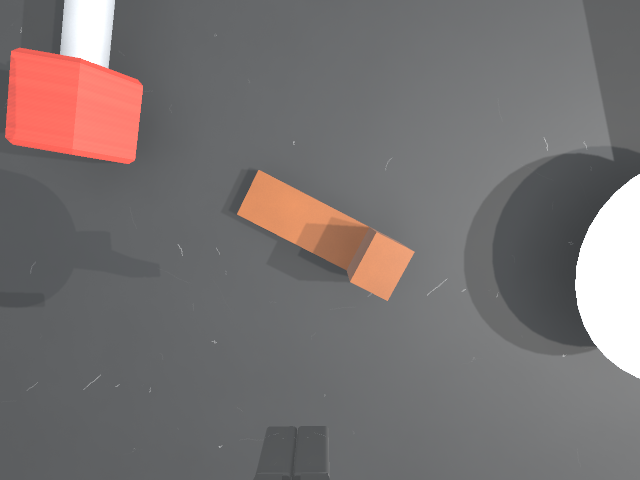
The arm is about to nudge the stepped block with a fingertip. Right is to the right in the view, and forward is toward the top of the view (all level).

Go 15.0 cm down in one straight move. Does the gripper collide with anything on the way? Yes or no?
Yes
